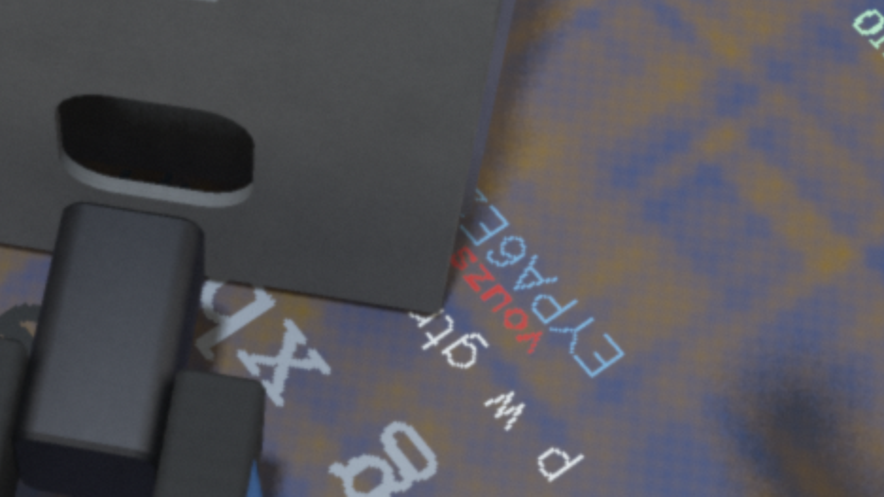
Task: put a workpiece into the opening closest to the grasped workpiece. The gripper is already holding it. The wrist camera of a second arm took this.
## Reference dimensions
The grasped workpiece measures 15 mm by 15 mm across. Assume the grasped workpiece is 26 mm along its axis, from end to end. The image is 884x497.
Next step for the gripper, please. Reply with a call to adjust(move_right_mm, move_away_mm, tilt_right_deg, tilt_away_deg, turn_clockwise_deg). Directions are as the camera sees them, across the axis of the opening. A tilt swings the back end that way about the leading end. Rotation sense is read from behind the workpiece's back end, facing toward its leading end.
adjust(0.1, 1.0, 0, 0, 0)
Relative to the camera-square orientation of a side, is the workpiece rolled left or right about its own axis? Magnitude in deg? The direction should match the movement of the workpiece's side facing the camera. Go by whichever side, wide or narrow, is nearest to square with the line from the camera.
Left, 6°
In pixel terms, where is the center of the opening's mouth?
(154, 152)
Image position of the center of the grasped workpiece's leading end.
(135, 239)
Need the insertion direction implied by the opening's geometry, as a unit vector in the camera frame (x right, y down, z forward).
[0.19, -0.82, 0.54]
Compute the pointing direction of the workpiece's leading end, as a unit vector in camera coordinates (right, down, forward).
[0.19, -0.82, 0.54]
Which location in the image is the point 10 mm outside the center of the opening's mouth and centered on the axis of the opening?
(137, 234)
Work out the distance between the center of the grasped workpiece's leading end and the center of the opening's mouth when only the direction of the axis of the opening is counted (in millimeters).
11 mm
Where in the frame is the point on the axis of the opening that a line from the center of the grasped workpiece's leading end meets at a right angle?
(135, 243)
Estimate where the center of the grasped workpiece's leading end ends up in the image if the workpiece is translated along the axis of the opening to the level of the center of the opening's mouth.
(154, 148)
